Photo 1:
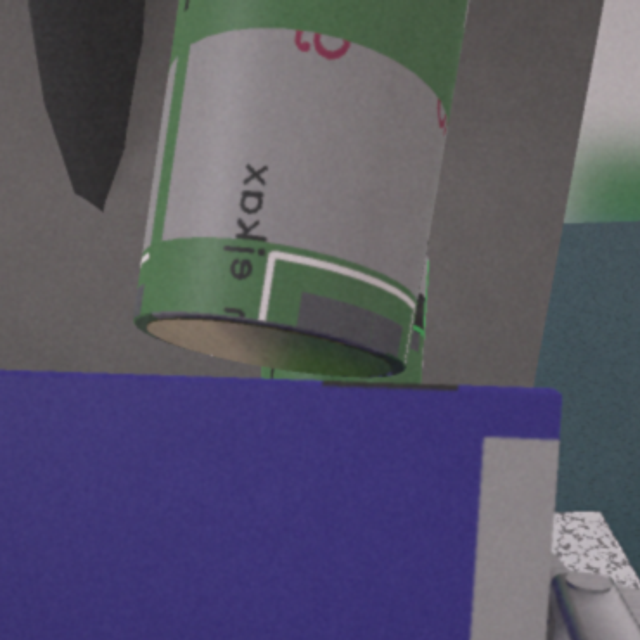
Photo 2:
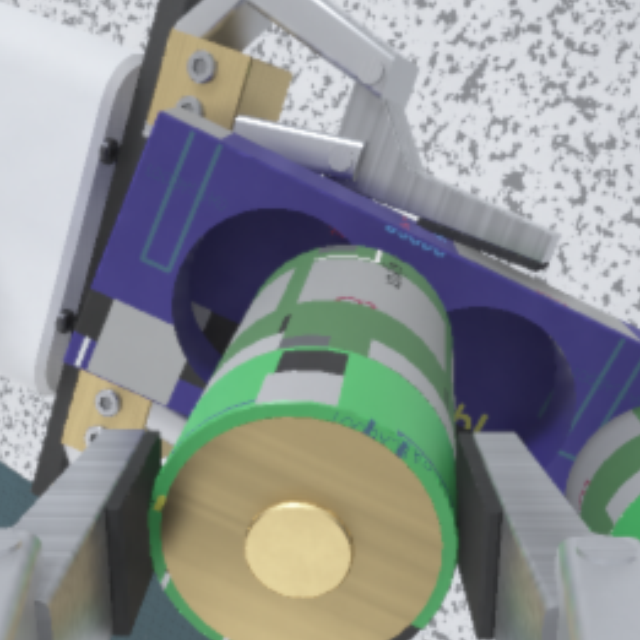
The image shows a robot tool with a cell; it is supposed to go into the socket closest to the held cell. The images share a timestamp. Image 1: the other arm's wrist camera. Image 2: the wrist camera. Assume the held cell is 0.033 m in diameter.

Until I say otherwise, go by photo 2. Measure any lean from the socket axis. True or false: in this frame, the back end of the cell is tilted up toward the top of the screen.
False
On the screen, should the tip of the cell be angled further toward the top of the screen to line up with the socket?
No
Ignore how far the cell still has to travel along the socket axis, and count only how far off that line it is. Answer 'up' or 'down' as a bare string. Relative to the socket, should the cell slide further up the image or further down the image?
up
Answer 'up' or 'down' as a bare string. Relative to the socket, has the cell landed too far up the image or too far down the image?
down
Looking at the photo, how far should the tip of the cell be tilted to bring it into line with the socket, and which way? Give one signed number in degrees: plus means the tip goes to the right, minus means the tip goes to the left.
-4°
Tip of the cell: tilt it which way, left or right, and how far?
4° to the left
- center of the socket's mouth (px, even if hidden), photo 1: (265, 425)
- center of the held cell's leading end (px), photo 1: (270, 351)
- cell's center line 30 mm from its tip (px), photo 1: (310, 97)
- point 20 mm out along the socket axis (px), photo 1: (276, 231)
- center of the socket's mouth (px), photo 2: (274, 313)
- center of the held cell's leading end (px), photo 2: (347, 347)
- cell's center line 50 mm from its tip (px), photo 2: (311, 497)
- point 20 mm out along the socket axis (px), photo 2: (263, 343)
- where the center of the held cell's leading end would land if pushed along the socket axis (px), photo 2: (348, 331)
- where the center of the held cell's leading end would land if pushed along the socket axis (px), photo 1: (265, 436)
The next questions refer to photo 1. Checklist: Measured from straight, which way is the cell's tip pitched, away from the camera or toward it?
The tip is pitched 3° away from the camera.
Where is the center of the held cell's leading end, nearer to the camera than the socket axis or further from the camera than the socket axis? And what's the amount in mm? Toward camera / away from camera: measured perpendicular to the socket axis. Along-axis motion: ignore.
further, 13 mm
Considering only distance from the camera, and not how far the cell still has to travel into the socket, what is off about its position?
It is too far from the camera
